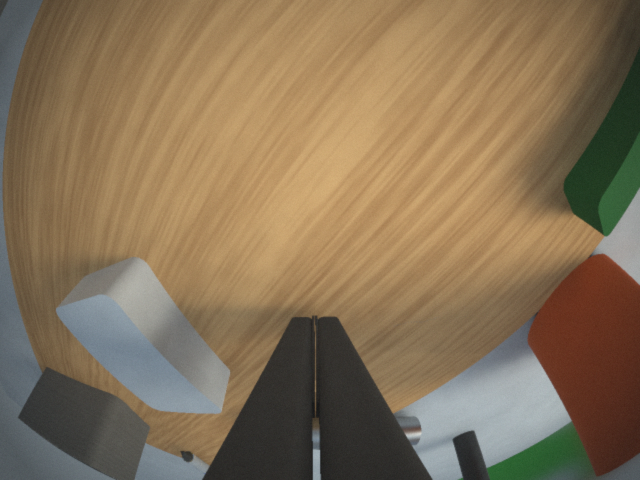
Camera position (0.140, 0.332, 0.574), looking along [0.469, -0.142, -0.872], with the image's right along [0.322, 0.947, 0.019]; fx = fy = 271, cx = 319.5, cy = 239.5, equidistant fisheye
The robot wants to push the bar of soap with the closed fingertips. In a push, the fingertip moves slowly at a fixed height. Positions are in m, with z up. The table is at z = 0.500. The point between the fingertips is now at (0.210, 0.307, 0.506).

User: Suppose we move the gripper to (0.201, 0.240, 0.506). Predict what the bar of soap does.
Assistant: It slides along with almost no turn.
